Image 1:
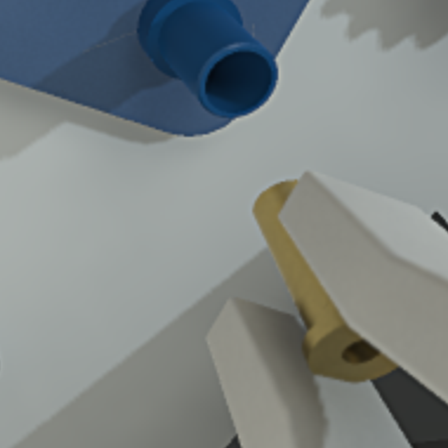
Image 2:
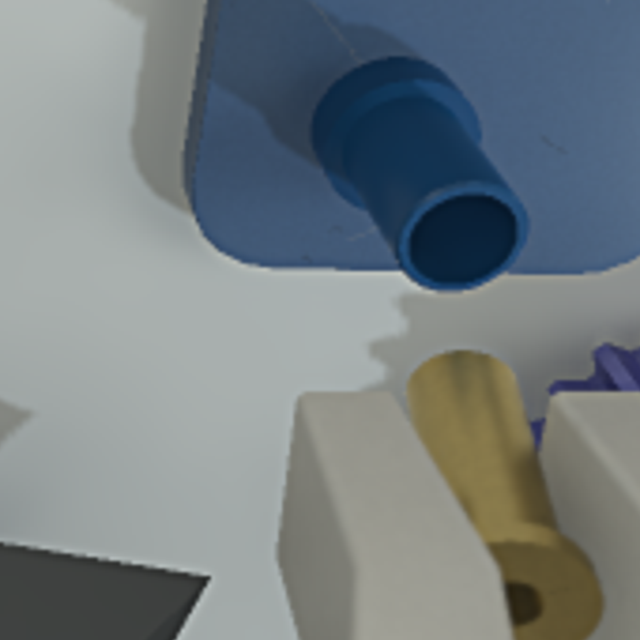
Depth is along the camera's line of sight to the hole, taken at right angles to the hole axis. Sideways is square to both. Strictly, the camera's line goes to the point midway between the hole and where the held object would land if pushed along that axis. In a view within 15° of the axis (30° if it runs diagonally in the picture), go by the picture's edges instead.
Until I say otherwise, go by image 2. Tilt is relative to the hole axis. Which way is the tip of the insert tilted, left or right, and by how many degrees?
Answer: Right, 10 degrees
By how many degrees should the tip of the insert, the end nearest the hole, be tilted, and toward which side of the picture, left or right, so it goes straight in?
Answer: 10° to the left
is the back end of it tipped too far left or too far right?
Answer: left
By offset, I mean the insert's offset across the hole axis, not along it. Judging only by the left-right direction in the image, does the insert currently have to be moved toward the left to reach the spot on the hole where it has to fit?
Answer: No
